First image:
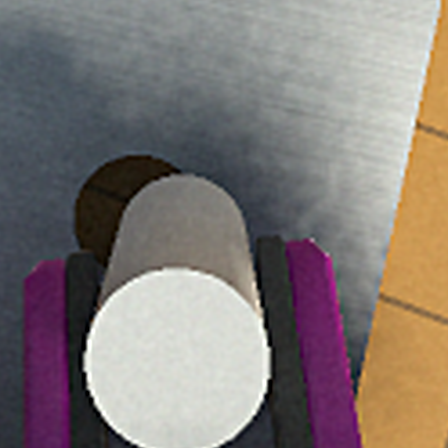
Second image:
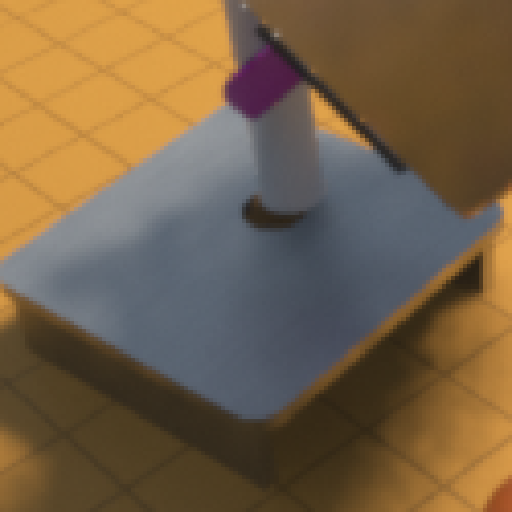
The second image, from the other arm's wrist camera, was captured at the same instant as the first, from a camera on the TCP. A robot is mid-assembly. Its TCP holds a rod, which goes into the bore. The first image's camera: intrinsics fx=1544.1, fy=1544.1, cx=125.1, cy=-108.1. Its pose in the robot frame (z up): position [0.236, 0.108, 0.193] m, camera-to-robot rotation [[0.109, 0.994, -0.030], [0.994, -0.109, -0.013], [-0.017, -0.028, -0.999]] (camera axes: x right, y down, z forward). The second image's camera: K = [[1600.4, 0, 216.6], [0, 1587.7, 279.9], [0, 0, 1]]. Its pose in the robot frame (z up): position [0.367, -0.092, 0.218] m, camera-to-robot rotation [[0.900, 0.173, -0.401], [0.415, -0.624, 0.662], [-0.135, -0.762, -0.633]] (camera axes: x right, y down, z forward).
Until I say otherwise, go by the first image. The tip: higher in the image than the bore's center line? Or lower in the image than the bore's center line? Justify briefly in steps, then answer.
Tip at [182, 239], bore at [137, 219]
Gap along the axis ≈ 1.1 mm
Pushed straight in, it lands at [182, 236]
Its miss has a component of 17.0 px down in the image
Scale that way ≈ 10.94 px/mm
Offset = 17.0 / 10.94 = 1.6 mm
Final answer: lower
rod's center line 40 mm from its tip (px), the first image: [177, 348]
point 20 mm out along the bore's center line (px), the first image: [135, 266]
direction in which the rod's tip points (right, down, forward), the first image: [0.04, 0.05, 1.00]
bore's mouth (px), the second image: [274, 209]
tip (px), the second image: [293, 192]
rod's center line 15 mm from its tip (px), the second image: [281, 123]
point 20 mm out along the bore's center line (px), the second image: [260, 114]
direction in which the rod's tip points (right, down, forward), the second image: [0.16, 0.75, 0.64]
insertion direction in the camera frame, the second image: [0.14, 0.76, 0.63]
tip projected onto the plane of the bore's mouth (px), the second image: [293, 197]
